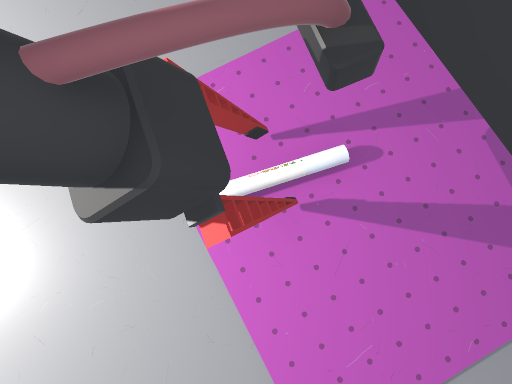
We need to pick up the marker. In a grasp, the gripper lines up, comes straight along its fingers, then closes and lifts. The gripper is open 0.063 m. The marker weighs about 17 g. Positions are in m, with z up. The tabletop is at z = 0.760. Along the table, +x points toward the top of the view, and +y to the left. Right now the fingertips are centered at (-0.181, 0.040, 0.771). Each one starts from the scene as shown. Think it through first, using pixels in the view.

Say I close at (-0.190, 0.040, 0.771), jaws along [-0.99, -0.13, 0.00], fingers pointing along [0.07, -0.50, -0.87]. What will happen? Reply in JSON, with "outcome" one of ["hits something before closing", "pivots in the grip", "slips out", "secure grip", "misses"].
Open fingertips: (270, 143) and (280, 212)
Their height above the table: 0.011 m
Way in: clear.
The fingers overlap it by 0.010 m from their tips.
Width at the pads: 0.015 m
Once gripped, the pads press on it about 15° from head-on.
Weight: about 17 g
Center of mass: (271, 177)
The pads can hold that.
Answer: {"outcome": "secure grip"}

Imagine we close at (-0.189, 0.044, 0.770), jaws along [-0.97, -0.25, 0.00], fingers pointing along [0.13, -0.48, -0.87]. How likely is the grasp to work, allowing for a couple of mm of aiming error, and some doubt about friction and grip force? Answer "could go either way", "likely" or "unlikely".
Open fingertips: (261, 143) and (280, 210)
Their height above the table: 0.010 m
Way in: clear.
The fingers overlap it by 0.011 m from their tips.
Width at the pads: 0.015 m
Once gripped, the pads press on it about 5° from head-on.
Weight: about 17 g
Center of mass: (271, 177)
The pads can hold that.
Answer: likely
